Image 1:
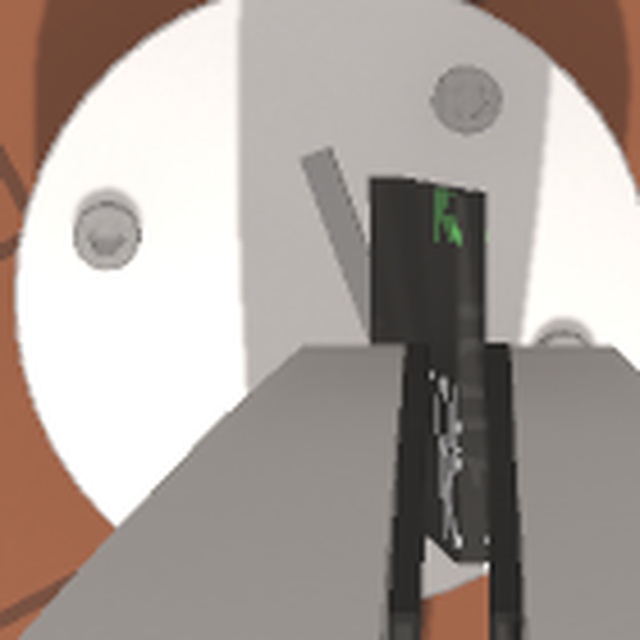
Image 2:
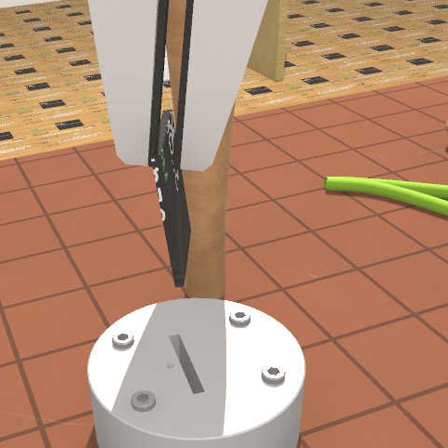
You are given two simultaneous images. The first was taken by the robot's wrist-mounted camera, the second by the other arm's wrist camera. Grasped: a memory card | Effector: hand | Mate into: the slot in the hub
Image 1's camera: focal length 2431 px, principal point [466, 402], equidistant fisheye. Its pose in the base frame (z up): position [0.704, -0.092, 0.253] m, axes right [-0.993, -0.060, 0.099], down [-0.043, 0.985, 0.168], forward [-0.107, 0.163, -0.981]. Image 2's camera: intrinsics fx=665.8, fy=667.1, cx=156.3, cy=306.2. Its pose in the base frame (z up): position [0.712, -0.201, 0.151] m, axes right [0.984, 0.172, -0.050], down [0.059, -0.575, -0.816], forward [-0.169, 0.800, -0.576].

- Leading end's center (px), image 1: [383, 332]
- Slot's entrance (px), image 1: [363, 281]
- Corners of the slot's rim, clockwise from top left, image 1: [299, 158], [330, 146], [427, 403], [395, 415]
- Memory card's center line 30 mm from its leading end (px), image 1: [466, 376]
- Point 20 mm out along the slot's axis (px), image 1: [377, 310]
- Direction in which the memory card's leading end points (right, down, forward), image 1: [-0.21, -0.12, 0.97]
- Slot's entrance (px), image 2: [185, 362]
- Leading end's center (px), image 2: [183, 257]
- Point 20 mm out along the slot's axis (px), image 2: [183, 300]
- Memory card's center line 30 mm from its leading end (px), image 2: [163, 140]
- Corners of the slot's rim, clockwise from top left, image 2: [168, 336], [179, 334], [204, 391], [193, 394]
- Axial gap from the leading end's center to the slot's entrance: 32.5 mm
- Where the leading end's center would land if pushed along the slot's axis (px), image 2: [186, 362]
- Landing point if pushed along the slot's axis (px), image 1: [360, 281]
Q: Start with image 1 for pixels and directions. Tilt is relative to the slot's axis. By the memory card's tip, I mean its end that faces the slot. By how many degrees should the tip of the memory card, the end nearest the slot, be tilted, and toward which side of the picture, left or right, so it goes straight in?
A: 6° to the right
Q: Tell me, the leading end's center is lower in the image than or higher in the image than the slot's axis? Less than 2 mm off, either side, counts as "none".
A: none
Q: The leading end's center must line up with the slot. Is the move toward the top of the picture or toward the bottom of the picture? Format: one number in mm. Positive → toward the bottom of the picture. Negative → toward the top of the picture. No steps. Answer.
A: 0.0
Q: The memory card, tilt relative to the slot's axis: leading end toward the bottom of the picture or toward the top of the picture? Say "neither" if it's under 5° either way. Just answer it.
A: neither
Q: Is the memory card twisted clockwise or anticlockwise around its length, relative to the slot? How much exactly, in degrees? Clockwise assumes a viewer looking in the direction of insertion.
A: Clockwise, 20°
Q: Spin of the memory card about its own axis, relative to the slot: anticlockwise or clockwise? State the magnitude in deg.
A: Clockwise, 20°
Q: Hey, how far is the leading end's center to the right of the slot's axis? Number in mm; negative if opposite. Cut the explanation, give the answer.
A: -0.3
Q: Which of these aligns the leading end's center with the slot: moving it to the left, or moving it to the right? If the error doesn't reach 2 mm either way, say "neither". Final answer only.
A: neither
